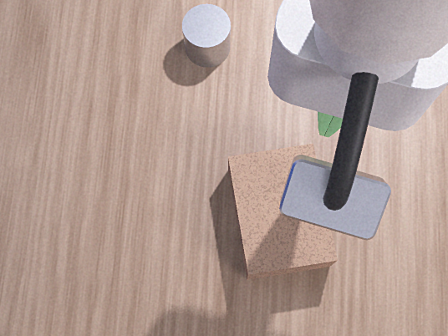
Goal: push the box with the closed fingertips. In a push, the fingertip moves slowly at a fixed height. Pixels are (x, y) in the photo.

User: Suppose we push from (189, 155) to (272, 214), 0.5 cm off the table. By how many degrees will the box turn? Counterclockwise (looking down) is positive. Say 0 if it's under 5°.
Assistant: -16
